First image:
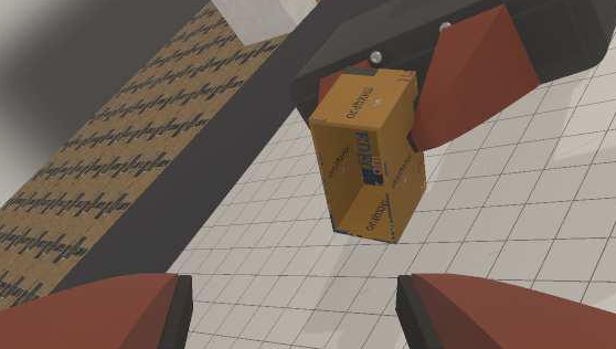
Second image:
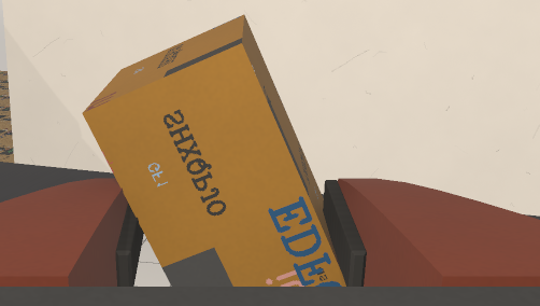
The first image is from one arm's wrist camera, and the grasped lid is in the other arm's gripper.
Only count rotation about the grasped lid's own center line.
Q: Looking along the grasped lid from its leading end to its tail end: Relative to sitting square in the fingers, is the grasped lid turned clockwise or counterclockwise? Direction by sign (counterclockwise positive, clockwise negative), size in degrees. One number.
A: -24
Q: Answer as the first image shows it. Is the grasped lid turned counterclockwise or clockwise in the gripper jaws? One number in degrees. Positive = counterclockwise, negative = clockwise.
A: -24
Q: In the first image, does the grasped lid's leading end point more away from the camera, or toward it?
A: Toward
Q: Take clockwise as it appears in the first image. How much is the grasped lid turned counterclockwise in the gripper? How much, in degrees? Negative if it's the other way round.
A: -24
